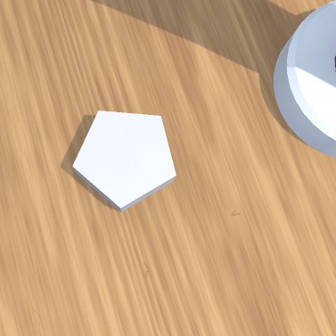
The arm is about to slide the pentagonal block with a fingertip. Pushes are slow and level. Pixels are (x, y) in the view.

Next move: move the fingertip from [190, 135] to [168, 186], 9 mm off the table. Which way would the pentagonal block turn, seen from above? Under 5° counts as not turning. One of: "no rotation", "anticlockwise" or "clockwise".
clockwise

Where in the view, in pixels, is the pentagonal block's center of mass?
[125, 158]

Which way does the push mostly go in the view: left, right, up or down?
down
